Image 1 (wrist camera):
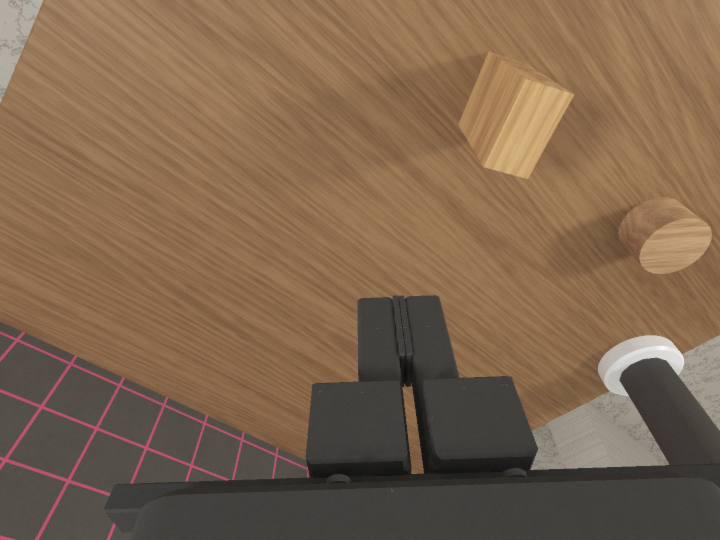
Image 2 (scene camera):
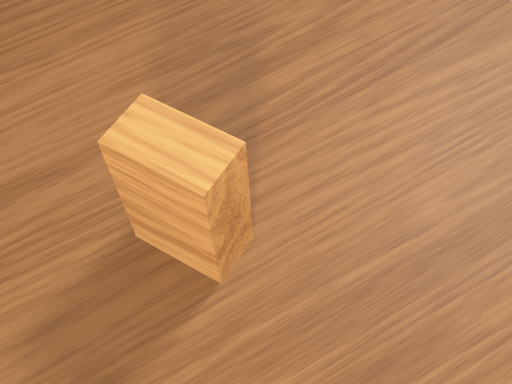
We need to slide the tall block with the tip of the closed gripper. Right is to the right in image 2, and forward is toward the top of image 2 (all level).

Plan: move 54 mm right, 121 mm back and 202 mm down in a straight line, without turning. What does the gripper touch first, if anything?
Nothing
